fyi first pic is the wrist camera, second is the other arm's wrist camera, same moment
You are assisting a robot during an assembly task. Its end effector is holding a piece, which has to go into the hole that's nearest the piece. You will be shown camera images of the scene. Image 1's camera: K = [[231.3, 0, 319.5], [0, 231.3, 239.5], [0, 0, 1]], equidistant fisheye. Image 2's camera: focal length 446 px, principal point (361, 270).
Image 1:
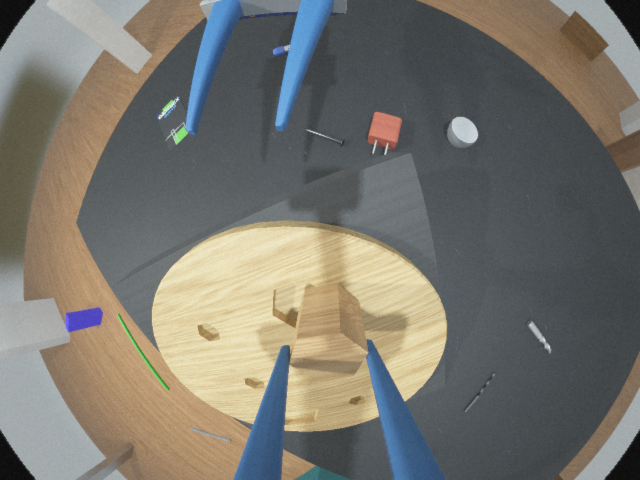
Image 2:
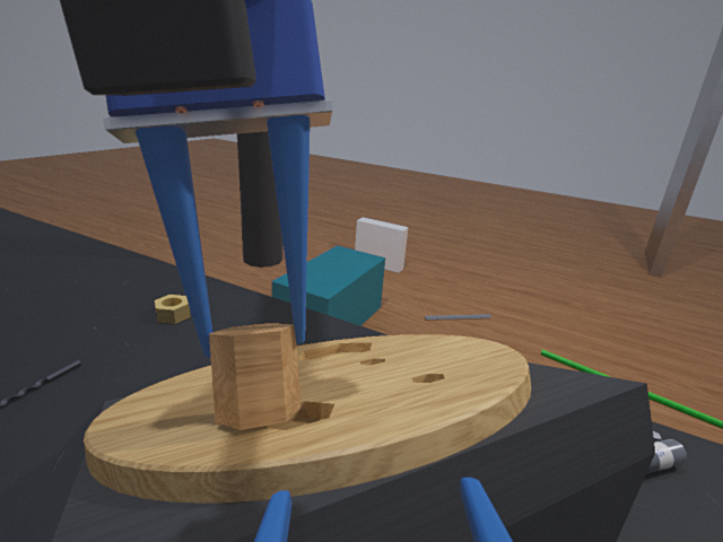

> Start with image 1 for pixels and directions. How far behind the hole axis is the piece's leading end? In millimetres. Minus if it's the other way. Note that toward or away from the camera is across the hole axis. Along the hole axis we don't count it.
1
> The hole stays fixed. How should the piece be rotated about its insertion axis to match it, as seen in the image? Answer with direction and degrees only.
counterclockwise 6.9 degrees
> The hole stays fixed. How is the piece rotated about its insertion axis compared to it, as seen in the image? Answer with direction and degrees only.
clockwise 6.9 degrees
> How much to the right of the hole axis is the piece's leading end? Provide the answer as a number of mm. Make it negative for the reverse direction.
17
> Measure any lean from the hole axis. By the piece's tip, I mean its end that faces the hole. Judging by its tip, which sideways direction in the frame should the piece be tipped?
Left
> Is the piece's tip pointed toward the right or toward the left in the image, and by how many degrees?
Toward the right, 3.8°
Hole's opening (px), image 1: (300, 306)
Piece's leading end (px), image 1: (328, 309)
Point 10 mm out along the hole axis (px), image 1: (299, 316)
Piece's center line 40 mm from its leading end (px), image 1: (327, 358)
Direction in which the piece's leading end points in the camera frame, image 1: [0.04, -0.35, 0.93]
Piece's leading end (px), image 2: (259, 414)
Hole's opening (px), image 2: (296, 414)
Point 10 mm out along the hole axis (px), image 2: (293, 393)
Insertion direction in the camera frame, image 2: [0.13, 0.99, 0.01]
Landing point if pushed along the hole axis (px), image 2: (259, 419)
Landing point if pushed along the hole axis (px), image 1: (328, 307)
